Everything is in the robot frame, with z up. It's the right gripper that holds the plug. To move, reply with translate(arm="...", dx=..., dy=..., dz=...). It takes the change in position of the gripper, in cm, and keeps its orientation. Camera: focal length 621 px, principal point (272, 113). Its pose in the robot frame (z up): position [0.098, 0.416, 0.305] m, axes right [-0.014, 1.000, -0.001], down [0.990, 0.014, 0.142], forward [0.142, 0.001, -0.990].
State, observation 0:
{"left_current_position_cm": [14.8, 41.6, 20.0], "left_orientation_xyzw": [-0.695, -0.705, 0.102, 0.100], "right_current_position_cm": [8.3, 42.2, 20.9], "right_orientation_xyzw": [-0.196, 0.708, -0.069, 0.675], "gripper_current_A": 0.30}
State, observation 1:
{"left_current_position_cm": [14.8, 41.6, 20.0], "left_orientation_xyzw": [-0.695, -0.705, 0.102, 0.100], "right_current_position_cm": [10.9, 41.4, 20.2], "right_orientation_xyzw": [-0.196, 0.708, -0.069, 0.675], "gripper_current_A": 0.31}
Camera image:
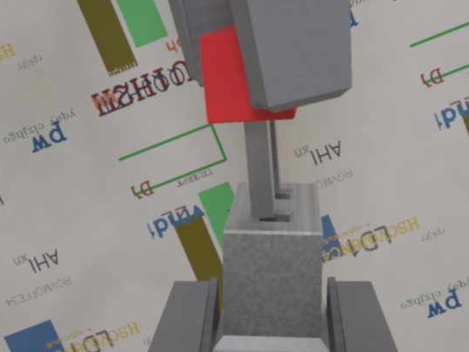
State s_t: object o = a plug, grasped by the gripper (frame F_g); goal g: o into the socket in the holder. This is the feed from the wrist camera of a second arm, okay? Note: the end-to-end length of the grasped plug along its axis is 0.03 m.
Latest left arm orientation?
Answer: [-0.695, -0.705, 0.102, 0.100]
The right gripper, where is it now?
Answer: [10.9, 41.4, 20.2]
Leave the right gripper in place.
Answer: translate(arm="right", dx=0.0, dy=0.0, dz=0.0)
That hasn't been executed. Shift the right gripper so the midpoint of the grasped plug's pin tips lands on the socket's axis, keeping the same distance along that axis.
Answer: translate(arm="right", dx=0.0, dy=0.1, dz=-0.4)
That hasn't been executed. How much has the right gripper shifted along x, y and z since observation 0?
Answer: [2.6, -0.8, -0.7]
